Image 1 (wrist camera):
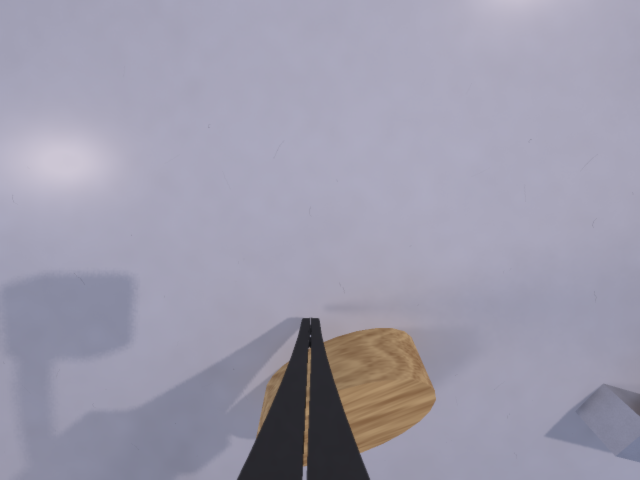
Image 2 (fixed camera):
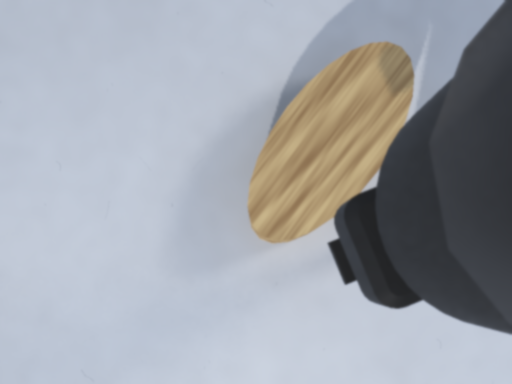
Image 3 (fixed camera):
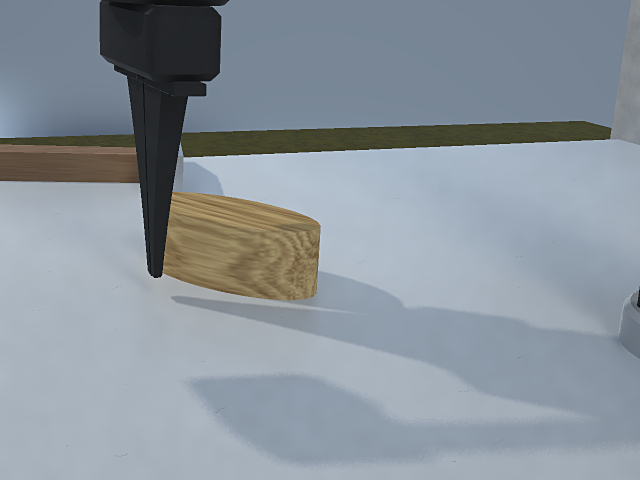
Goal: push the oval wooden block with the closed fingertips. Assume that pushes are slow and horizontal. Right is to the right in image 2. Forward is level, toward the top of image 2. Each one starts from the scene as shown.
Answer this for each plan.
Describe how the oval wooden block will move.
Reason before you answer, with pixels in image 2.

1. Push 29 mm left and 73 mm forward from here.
Center of mass: (327, 146)
Path: (395, 230) to (335, 89)
Looking along the push, its line passes 17 mm right of the center of mass.
Pushing on the right turns it counterclockwise.
Answer: It slides, and turns counterclockwise by about 40° (seen from above).

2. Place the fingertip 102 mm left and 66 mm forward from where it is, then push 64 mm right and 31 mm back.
Center of mass: (327, 146)
Path: (195, 102) to (319, 162)
Looking along the push, its line passes 7 mm right of the center of mass.
Pushing on the right turns it counterclockwise.
Answer: It slides, and turns counterclockwise by about 10° (seen from above).
